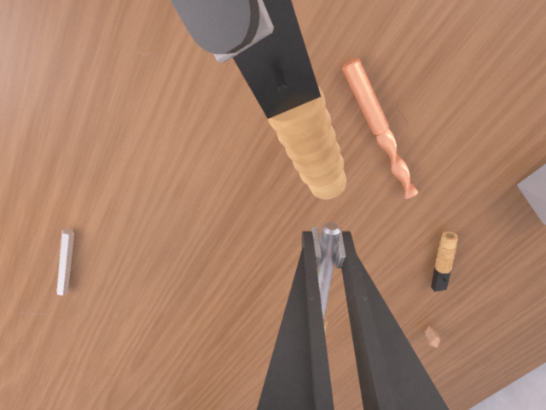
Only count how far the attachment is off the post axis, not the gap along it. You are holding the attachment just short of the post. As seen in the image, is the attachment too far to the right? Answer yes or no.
No
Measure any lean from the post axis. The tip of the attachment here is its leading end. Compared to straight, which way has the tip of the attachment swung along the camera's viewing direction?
Away from the camera
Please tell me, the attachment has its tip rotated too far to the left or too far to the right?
Too far to the right.
